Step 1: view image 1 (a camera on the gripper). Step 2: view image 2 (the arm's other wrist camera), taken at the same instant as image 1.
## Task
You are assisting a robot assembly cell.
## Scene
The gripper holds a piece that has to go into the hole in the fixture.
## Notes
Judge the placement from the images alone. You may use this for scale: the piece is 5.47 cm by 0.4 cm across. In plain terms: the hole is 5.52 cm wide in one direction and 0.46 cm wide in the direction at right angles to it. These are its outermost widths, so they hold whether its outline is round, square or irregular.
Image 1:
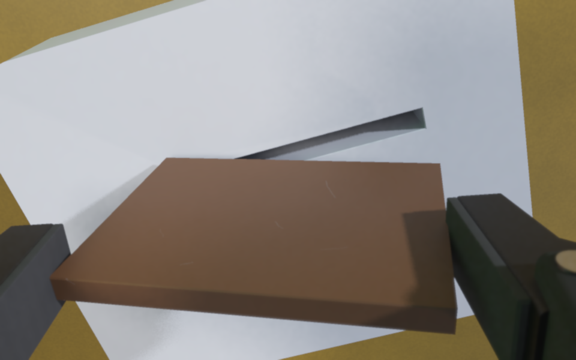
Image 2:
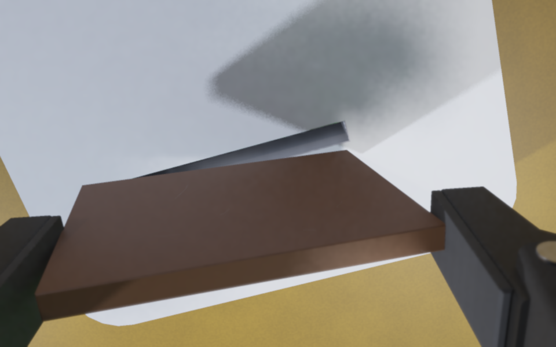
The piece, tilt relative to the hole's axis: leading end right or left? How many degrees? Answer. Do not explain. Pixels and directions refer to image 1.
13 degrees right
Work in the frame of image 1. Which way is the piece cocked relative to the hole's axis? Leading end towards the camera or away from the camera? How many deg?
0 degrees
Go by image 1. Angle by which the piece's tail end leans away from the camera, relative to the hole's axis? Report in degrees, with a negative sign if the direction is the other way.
0
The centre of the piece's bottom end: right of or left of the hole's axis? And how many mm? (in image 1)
0.0 mm
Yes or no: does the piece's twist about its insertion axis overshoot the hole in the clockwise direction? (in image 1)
Yes
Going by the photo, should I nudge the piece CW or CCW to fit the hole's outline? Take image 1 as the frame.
Nudge it 12° CCW.
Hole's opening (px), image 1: [295, 153]
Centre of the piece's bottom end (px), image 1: [296, 169]
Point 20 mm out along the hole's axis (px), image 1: [299, 197]
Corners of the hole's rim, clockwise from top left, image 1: [168, 176], [421, 108], [425, 128], [176, 194]
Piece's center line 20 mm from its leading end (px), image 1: [273, 221]
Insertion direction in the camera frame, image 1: [-0.02, -0.44, 0.90]
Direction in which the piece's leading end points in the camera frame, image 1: [0.20, -0.45, 0.87]
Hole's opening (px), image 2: [225, 163]
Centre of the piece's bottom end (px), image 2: [221, 175]
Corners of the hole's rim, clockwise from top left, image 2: [106, 185], [344, 121], [349, 140], [114, 203]
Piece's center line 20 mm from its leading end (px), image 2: [235, 211]
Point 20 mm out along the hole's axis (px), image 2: [214, 197]
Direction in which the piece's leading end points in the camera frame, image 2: [-0.22, -0.30, 0.93]
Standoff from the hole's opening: 8.0 mm
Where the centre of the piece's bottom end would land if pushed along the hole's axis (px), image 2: [225, 163]
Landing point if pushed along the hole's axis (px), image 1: [294, 153]
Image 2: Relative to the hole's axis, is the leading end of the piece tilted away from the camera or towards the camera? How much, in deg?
6 degrees away
